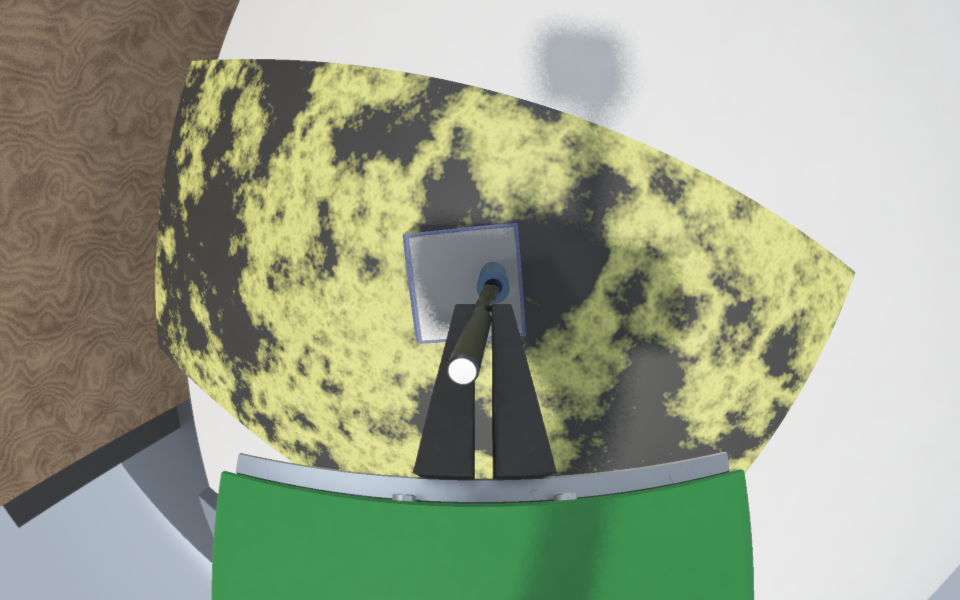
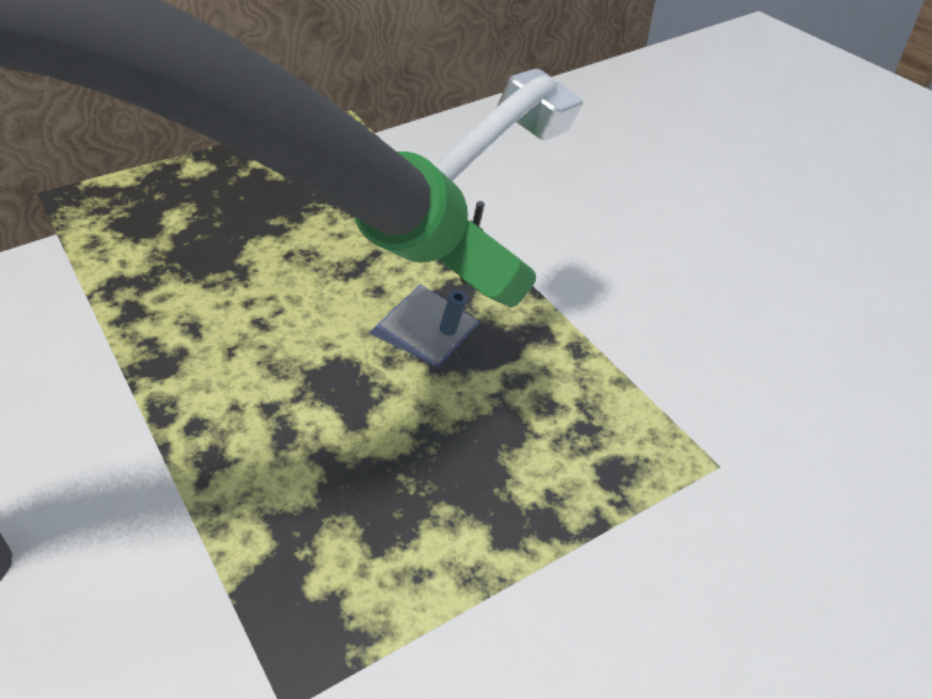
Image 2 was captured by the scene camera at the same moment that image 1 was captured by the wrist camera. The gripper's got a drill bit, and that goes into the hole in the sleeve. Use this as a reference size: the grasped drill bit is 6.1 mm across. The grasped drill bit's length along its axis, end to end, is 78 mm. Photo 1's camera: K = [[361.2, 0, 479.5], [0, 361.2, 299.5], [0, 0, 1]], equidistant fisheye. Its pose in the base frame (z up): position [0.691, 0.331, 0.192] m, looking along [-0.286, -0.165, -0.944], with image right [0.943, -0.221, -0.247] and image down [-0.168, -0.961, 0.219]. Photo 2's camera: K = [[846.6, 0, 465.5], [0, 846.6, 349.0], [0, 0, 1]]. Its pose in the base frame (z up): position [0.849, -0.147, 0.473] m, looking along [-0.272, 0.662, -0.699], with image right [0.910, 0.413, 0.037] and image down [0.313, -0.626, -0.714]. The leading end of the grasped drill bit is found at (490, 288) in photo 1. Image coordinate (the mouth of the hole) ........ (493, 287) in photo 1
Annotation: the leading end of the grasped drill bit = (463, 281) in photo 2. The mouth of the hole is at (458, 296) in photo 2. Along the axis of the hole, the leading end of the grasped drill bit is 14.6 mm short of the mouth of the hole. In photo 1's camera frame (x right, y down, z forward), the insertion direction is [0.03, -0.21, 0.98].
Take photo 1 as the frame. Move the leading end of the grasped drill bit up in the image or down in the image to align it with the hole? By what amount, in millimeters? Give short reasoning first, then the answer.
Leading end at (490, 288), hole at (493, 287)
Gap along the axis ≈ 14.6 mm
Pushed straight in, it lands at (491, 282)
Its miss has a component of 5.0 px up in the image
Scale that way ≈ 2.31 px/mm
Offset = 5.0 / 2.31 = 2.2 mm
Answer: Down, 2.2 mm
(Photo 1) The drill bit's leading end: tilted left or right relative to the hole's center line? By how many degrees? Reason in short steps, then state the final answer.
Leading end at (490, 288)
50 mm back along its center line: (477, 326)
If it were straight, that would be at (490, 323)
The difference has a component of 12.1 px left
At about 3.96 px/mm, that's 12.1 / 3.96 = 3.1 mm
Its tail end leans asin(3.1 / 50) = 4° that way, so its leading end points right
Answer: Right, 4 deg
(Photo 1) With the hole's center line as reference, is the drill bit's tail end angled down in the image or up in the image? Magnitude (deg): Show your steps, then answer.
Leading end at (490, 288)
50 mm back along its center line: (477, 326)
If it were straight, that would be at (490, 323)
The difference has a component of 3.2 px down in the image
At about 3.81 px/mm, that's 3.2 / 3.81 = 0.8 mm
Its tail end leans asin(0.8 / 50) = 1° that way, so its leading end points up in the image
Answer: Down, 1 deg
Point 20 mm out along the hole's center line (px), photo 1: (493, 296)
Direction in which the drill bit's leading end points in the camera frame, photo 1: [0.10, -0.22, 0.97]
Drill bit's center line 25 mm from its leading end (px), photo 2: (468, 258)
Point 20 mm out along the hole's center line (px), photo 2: (463, 279)
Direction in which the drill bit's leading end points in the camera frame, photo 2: [-0.16, 0.64, 0.75]
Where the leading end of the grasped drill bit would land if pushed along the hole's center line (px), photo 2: (459, 294)
